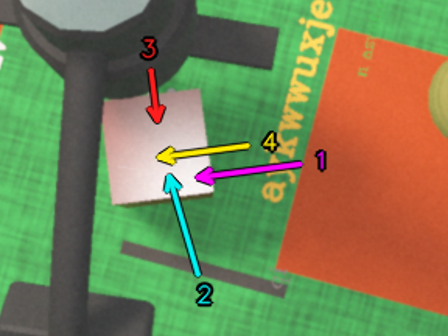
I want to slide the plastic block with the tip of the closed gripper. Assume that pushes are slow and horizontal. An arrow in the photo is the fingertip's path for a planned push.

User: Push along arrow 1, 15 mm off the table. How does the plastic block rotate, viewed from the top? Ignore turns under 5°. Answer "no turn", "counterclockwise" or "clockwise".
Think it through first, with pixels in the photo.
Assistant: The push goes from (300, 164) to (198, 177).
In the photo, it goes mostly left.
The center of mass is at (160, 152).
The push's line passes below the center of mass.
Pushing left, below the center of mass, turns it clockwise.
Answer: clockwise
